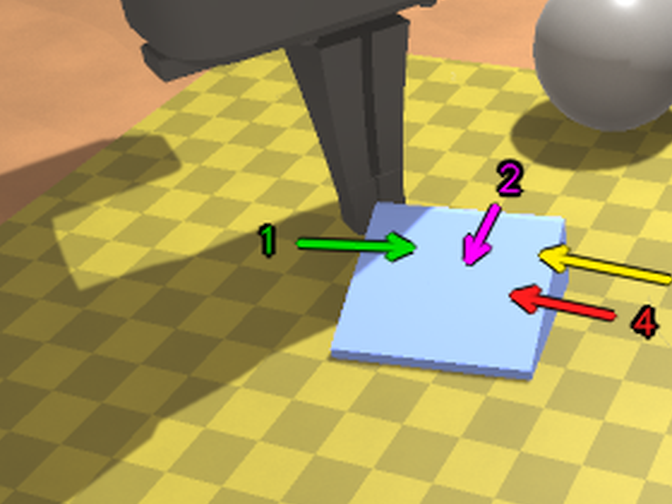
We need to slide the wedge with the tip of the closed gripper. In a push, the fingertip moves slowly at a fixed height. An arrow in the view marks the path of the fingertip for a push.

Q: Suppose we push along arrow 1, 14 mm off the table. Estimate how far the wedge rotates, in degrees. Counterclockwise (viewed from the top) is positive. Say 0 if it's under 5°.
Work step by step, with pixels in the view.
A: The push goes from (300, 243) to (409, 247).
In the view, it goes mostly right.
The center of mass is at (457, 284). Projected to the push's height, it's at (455, 264).
The push's line passes above the center of mass.
Pushing right, above the center of mass, turns it clockwise.
Answer: -14
